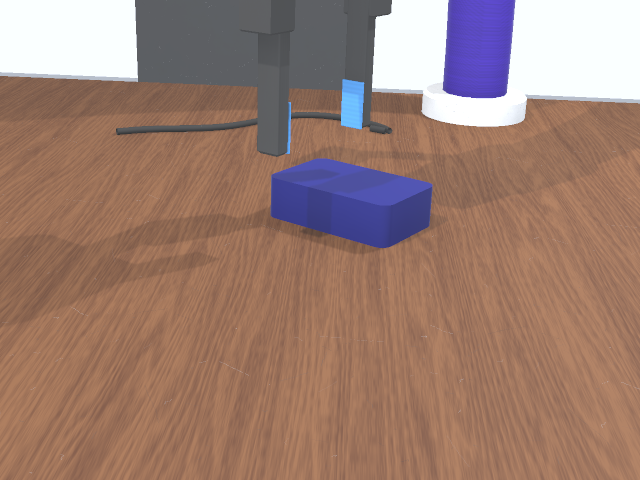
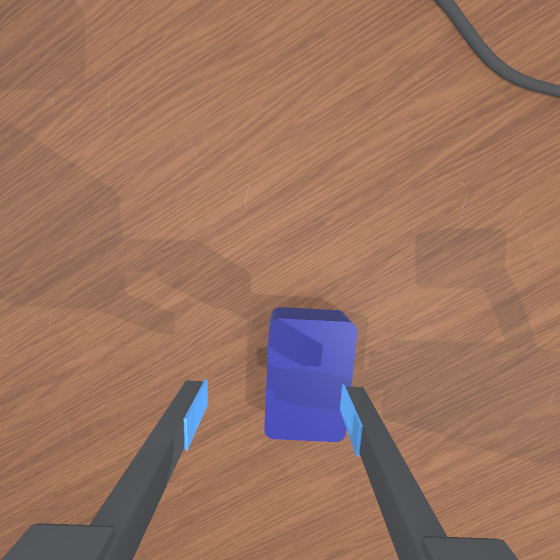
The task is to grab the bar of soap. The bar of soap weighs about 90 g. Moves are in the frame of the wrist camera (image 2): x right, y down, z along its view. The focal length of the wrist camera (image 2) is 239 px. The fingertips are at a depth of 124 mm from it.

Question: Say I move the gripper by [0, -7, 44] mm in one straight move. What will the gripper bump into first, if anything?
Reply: The bar of soap
